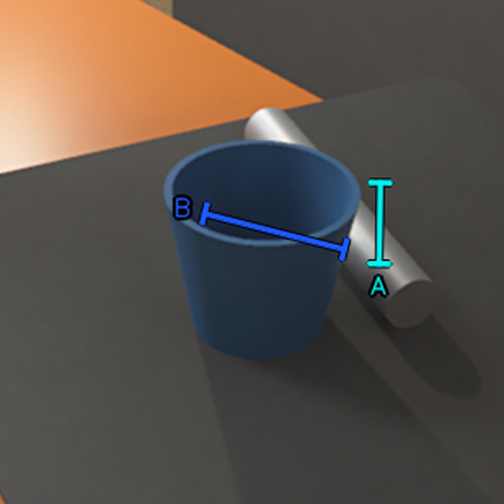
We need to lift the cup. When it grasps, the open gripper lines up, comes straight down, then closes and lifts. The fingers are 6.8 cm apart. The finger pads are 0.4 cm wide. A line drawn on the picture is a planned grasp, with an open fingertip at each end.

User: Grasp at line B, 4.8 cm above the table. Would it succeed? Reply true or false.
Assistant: false
